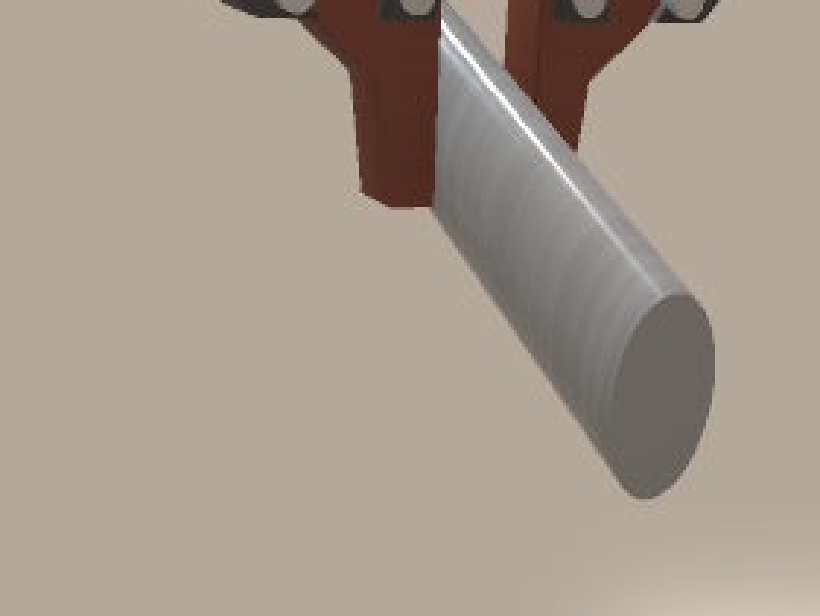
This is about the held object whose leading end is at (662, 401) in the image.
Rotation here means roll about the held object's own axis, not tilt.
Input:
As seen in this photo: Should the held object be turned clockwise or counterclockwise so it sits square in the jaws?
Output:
Clockwise
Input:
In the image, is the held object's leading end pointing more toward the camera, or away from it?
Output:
Toward
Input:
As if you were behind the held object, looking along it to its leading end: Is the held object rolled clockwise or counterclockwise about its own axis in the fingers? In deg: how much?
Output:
Clockwise, 11 degrees
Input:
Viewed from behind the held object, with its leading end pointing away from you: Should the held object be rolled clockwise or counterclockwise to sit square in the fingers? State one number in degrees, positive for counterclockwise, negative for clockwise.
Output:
11
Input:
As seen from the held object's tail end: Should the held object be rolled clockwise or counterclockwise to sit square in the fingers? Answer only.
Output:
Counterclockwise
